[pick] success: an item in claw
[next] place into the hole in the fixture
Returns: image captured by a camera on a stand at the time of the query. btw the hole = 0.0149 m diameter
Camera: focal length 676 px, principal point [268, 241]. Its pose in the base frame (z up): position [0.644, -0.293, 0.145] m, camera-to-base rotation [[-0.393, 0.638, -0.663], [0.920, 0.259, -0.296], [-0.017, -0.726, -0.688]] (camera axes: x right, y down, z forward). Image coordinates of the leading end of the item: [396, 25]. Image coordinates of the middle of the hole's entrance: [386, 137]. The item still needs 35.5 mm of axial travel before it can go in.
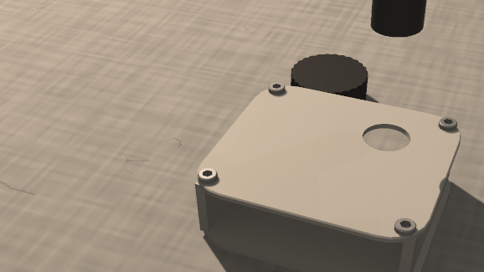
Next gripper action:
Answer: Move the item 0.9 mm right and 3.2 mm closer to the camera. Then slide it straight in.
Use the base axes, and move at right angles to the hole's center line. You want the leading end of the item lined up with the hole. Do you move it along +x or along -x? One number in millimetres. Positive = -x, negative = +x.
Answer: -2.9
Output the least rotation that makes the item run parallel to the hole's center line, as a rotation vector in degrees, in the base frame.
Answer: [-1, 0, 0]
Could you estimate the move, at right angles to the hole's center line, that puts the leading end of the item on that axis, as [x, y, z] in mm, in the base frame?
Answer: [2.9, 1.6, 0.0]
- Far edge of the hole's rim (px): [388, 124]
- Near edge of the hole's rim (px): [384, 151]
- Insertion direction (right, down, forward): [0.02, 0.73, 0.69]
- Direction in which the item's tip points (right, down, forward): [0.04, 0.73, 0.69]
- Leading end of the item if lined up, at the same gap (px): [399, 30]
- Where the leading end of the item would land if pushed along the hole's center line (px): [384, 131]
